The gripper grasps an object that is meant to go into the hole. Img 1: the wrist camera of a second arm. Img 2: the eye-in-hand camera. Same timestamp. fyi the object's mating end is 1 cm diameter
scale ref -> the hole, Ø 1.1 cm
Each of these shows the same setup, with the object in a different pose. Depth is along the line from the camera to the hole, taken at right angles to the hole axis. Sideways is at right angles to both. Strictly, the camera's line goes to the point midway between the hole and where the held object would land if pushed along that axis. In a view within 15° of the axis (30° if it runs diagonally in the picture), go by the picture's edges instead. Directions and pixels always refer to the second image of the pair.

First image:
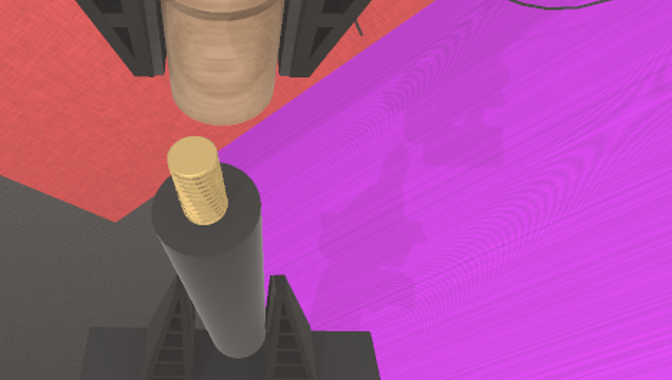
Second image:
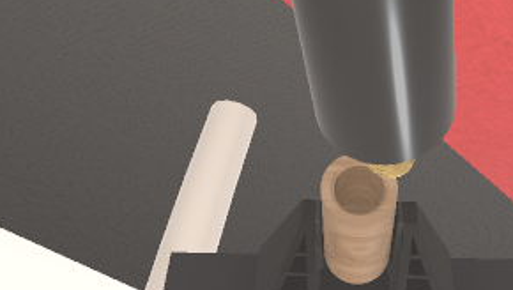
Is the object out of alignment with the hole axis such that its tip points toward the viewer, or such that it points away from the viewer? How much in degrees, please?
1.4 degrees away
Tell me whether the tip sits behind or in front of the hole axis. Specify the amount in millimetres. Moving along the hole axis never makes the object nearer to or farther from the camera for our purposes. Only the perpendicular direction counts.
1.4 mm in front
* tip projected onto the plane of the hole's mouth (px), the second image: (386, 195)

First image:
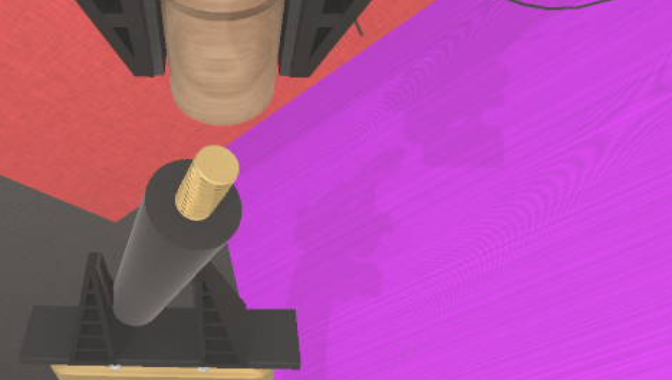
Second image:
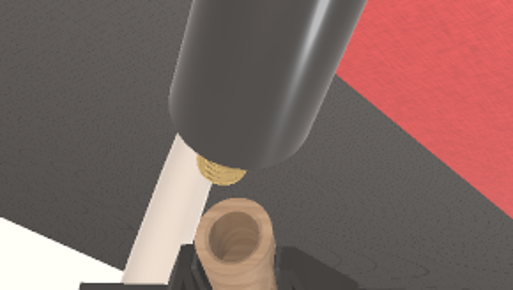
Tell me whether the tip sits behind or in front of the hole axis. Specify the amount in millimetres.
2.3 mm behind
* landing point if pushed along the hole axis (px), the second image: (239, 221)
